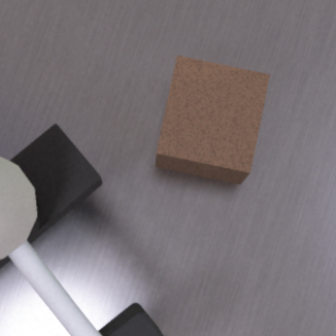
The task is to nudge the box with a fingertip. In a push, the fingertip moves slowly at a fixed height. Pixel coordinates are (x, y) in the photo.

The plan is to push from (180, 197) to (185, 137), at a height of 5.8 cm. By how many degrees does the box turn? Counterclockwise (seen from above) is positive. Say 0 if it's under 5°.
-15
